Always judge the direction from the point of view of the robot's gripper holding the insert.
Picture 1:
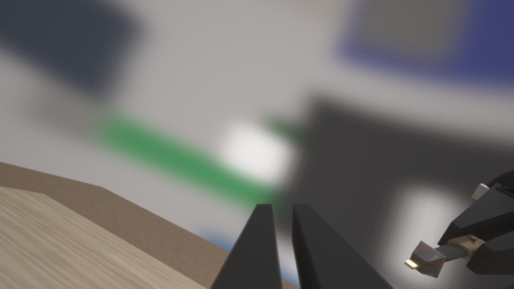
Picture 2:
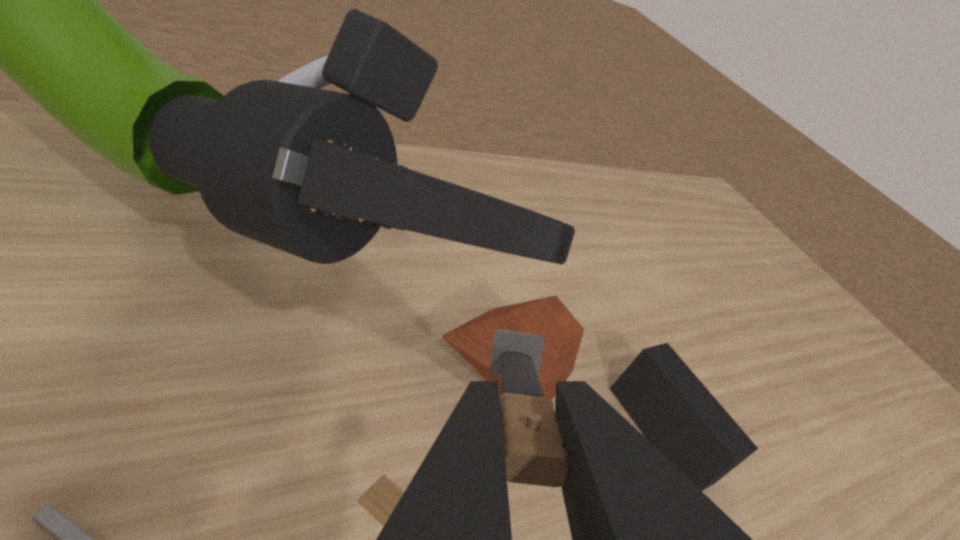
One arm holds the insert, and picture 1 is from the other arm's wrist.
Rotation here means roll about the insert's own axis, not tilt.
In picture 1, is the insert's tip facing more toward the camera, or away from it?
toward

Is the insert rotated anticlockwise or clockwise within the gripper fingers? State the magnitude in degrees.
clockwise, 7 degrees
